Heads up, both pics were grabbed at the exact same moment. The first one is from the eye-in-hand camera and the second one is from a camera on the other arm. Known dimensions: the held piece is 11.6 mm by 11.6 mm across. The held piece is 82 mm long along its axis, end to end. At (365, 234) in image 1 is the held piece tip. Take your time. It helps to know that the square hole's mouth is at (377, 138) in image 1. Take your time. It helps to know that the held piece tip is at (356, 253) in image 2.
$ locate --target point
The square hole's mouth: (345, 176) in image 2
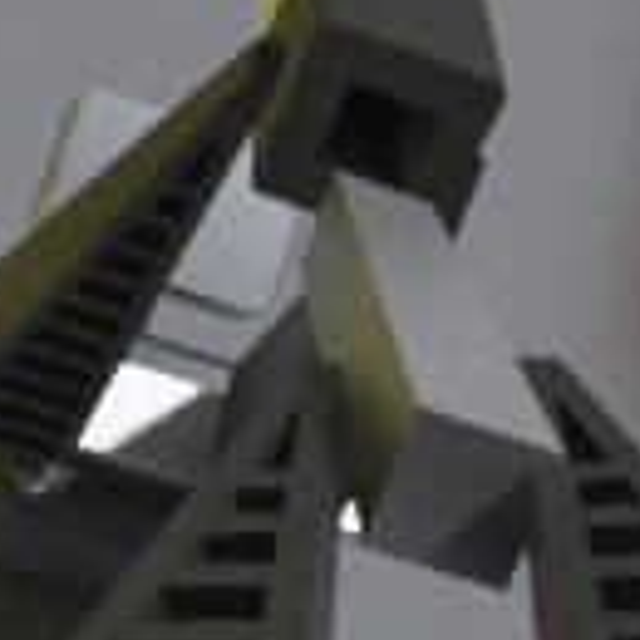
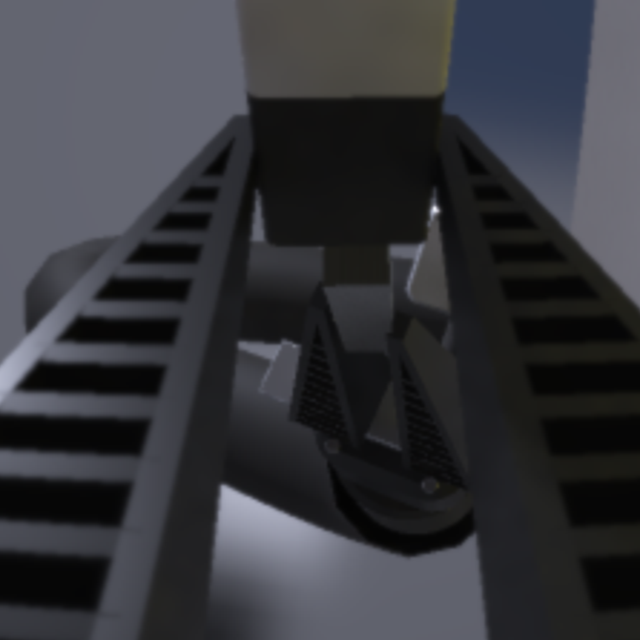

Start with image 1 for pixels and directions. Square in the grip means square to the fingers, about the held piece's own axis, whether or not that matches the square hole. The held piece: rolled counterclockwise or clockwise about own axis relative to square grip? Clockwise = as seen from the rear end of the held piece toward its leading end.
clockwise
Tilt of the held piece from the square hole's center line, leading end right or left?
left
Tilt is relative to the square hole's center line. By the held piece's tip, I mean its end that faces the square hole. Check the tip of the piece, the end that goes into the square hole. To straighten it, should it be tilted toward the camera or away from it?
Toward the camera
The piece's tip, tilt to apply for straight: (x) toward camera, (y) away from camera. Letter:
x
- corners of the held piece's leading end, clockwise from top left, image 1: (335, 170), (430, 204), (394, 297), (299, 264)
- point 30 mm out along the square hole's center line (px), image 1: (388, 259)
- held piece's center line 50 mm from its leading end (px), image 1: (414, 367)
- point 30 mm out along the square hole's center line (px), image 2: (346, 264)
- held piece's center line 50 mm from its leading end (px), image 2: (365, 304)
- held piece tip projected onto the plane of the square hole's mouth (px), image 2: (357, 185)
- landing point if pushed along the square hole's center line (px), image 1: (359, 145)
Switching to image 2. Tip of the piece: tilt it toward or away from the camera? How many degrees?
Away, 15°
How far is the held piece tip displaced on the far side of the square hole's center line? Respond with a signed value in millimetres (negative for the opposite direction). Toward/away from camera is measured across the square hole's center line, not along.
-2
